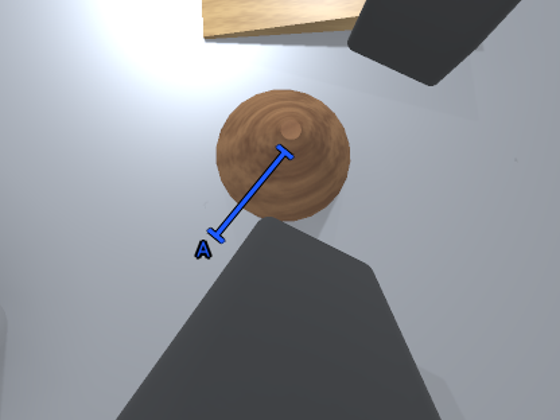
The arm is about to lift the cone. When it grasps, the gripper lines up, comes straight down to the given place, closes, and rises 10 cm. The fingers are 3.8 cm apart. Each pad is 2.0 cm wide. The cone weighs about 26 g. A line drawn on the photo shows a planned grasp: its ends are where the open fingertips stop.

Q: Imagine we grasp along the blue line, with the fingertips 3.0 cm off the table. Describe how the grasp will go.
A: A finger hits the cone on the way in.
